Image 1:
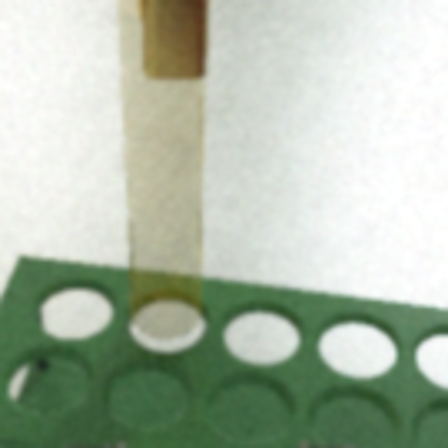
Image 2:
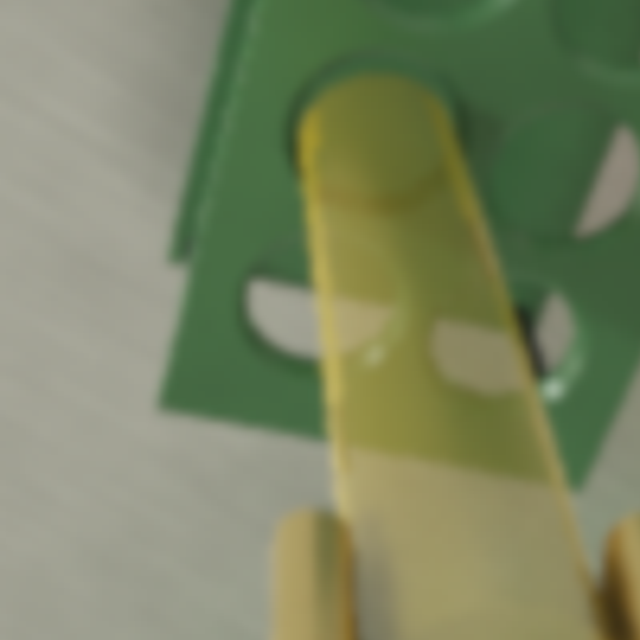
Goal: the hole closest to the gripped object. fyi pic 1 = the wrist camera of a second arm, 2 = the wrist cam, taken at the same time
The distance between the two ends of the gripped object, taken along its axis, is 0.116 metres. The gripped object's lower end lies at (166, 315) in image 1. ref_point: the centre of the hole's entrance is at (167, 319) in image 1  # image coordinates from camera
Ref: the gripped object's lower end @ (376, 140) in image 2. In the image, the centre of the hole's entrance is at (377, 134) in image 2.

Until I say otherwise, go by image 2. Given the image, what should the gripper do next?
It's lined up and straight, so slide it straight in.
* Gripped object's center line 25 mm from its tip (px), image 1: (165, 260)
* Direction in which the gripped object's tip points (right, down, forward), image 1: [-0.02, 0.77, 0.64]
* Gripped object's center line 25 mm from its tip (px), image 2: (392, 214)
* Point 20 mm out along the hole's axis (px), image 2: (390, 192)
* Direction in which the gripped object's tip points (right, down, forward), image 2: [-0.02, -0.66, 0.75]
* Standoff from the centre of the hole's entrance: 1 mm
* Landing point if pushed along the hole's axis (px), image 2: (375, 136)
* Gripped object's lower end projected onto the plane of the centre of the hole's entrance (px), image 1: (166, 318)
